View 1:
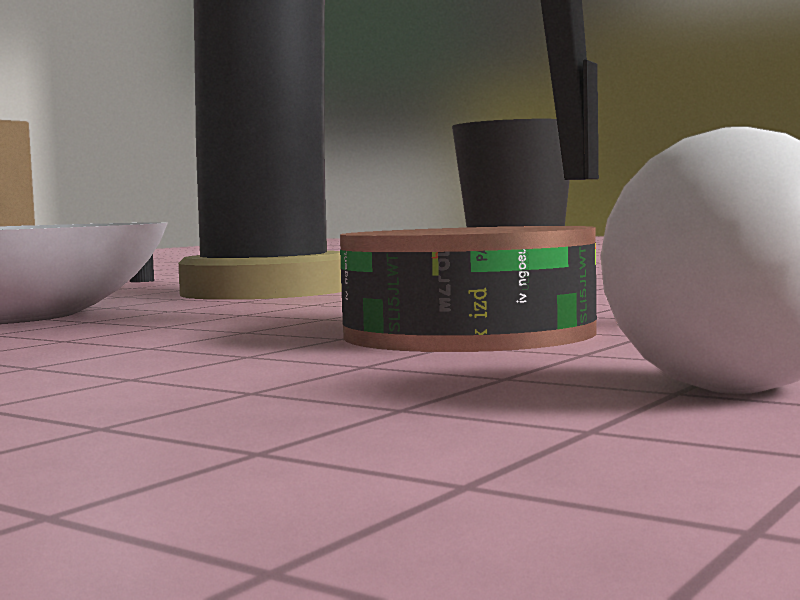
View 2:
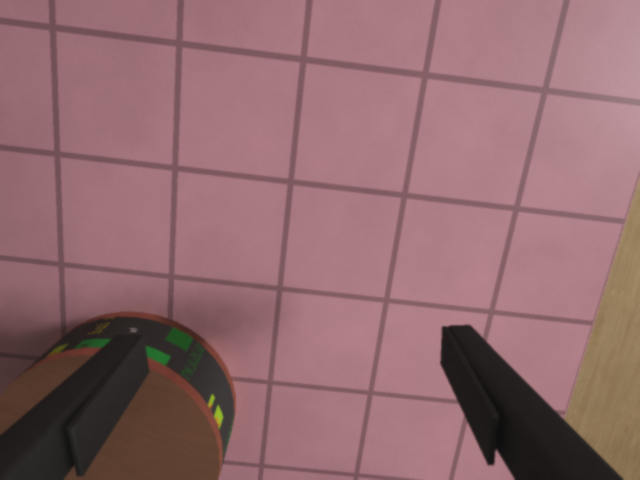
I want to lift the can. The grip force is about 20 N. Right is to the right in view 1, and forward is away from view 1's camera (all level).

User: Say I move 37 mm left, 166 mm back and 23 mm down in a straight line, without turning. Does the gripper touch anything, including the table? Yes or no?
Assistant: No
